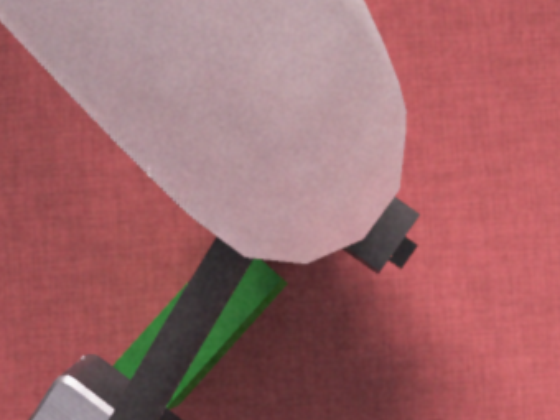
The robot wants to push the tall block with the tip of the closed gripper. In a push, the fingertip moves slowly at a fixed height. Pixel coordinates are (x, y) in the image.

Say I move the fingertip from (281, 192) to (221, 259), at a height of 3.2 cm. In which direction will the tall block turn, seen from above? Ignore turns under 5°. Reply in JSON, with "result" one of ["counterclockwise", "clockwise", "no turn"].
{"result": "counterclockwise"}
